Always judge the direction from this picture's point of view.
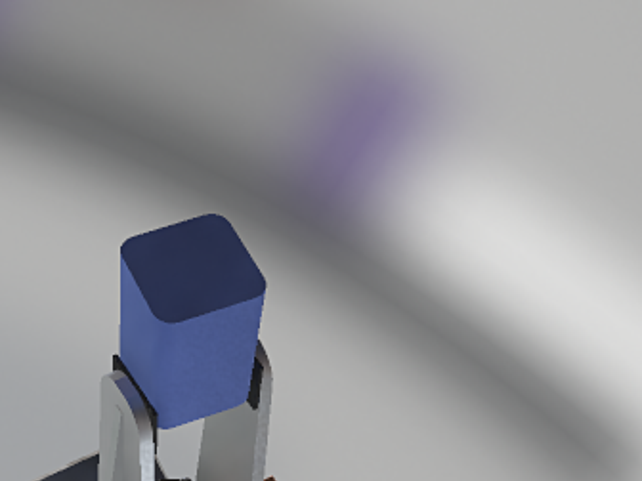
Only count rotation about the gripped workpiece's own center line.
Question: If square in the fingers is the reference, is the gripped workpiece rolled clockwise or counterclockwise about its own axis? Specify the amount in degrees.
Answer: clockwise, 6°
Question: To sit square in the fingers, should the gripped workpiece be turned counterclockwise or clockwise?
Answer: counterclockwise
